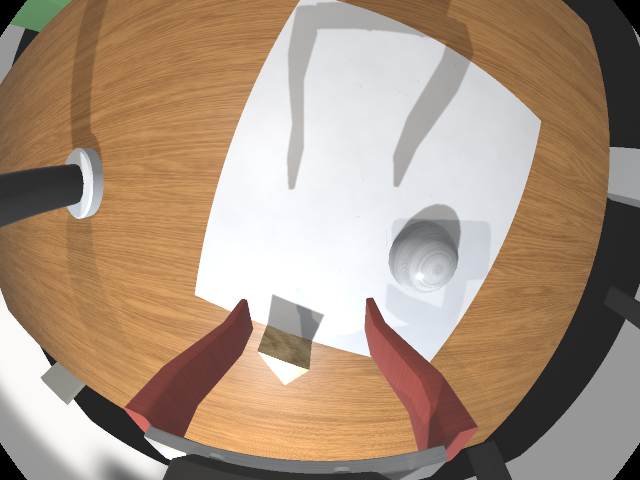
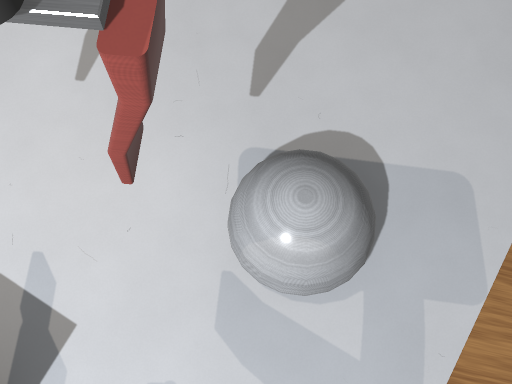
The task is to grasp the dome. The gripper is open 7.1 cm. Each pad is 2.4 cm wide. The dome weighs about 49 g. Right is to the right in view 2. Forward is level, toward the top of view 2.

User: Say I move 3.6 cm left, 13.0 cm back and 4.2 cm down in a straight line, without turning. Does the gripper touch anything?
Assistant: No.
